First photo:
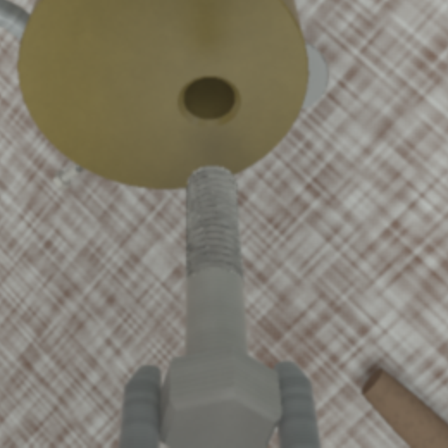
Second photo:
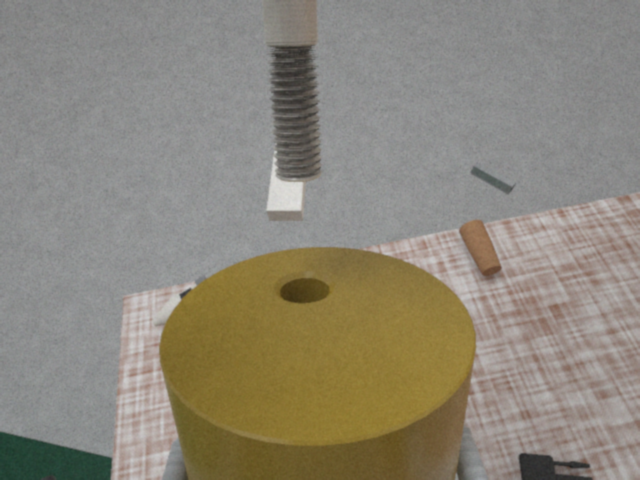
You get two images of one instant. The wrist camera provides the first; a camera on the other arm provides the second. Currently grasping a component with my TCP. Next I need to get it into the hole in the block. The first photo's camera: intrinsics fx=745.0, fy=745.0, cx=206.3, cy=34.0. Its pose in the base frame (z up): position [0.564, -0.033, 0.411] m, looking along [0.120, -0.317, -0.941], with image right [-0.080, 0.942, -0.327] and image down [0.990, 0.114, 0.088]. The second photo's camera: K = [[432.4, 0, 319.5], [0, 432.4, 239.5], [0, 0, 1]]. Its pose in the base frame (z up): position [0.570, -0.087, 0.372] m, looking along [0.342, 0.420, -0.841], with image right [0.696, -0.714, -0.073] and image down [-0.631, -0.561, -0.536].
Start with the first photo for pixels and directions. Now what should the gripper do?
It's lined up and straight, so slide it straight in.
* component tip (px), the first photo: (211, 184)
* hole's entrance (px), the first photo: (209, 102)
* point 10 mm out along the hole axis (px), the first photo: (210, 149)
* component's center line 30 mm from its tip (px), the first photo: (218, 433)
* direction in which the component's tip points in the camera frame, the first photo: [-0.01, -0.51, 0.86]
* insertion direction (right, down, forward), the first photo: [-0.01, -0.51, 0.86]
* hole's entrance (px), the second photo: (304, 286)
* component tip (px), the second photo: (298, 175)
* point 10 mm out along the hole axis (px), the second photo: (301, 221)
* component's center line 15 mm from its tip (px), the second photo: (291, 44)
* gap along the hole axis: 16.3 mm
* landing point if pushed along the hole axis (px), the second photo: (304, 286)
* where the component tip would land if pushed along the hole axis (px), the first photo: (209, 102)
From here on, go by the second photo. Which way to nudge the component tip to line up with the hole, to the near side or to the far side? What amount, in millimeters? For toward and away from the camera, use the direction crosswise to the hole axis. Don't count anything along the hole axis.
0.0 mm
